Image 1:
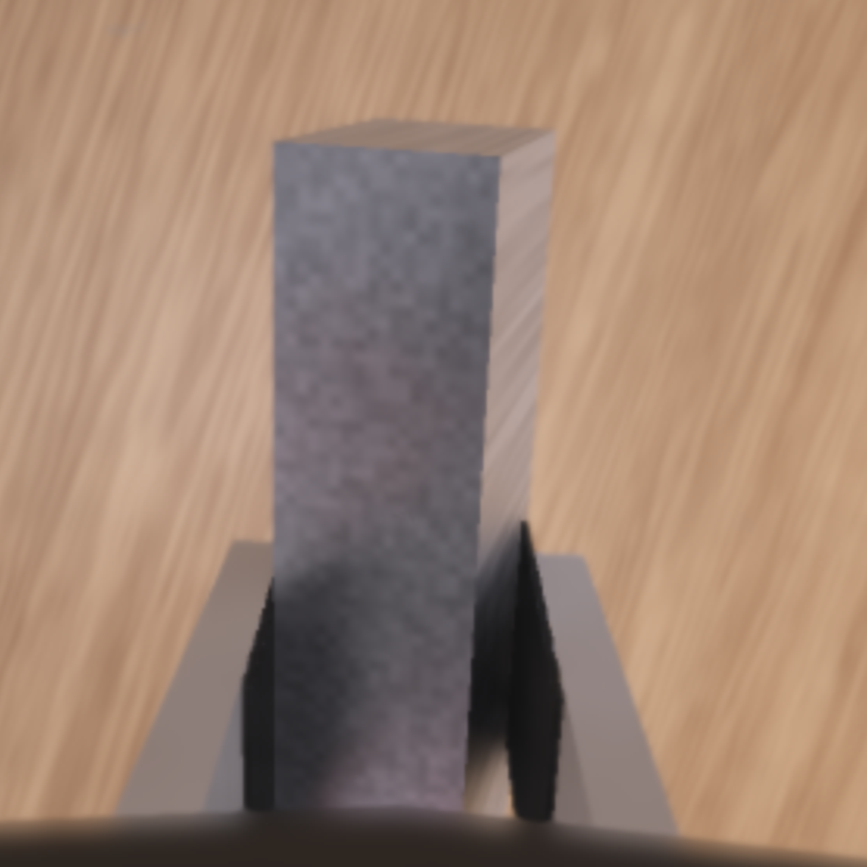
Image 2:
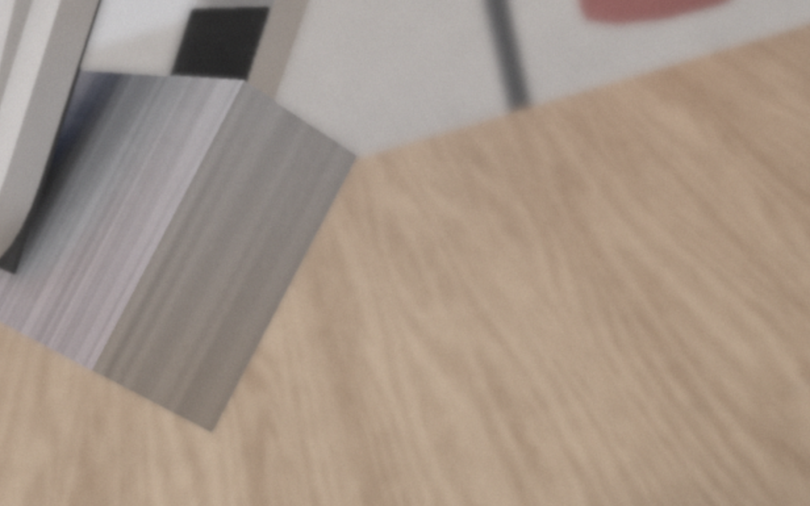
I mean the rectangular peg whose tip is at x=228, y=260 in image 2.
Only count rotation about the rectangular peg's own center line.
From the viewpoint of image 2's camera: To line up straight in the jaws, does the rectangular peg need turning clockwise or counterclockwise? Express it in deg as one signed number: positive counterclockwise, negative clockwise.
11

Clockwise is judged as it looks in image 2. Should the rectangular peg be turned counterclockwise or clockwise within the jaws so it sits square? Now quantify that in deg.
11° counterclockwise

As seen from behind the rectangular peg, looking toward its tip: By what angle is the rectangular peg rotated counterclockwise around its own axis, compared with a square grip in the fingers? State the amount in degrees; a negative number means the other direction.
11
